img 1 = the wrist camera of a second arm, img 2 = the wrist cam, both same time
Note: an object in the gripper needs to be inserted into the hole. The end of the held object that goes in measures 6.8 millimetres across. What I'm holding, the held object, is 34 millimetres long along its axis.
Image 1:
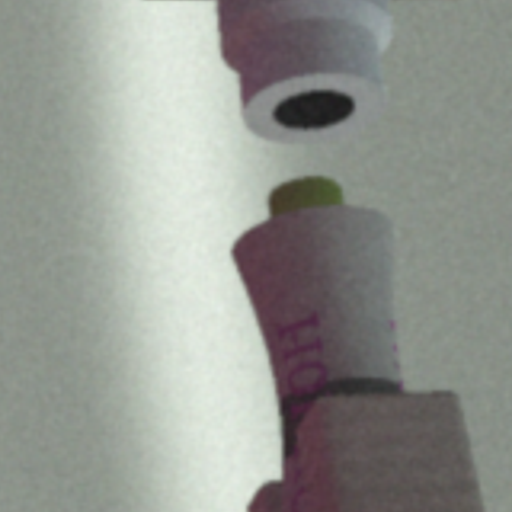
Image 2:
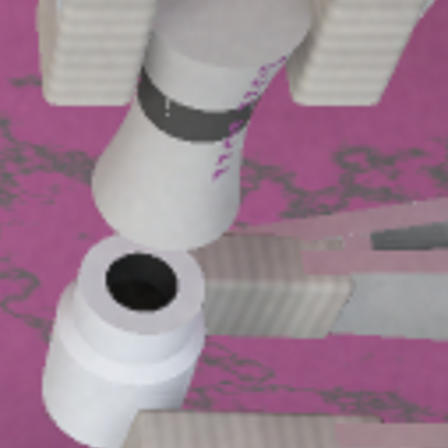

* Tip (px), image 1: [303, 192]
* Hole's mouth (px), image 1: [314, 110]
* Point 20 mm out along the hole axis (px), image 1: [337, 304]
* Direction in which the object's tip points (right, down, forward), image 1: [-0.05, -0.90, 0.44]
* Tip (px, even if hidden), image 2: [156, 217]
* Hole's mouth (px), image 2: [141, 282]
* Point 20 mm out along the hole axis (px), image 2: [174, 165]
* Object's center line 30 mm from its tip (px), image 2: [217, 27]
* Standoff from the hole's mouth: 9.0 mm
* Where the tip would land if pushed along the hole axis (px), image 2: [143, 267]
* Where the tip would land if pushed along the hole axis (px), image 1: [294, 108]
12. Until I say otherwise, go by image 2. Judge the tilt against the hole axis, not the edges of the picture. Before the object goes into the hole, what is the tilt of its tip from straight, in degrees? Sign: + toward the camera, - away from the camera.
-3°
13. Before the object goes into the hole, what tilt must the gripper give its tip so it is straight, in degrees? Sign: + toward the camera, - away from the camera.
+3°
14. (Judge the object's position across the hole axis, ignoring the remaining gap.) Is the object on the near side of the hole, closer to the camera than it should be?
No
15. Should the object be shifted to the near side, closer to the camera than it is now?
Yes
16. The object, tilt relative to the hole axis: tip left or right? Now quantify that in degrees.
Left, 1°
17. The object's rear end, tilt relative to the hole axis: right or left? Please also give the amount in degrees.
Right, 1°
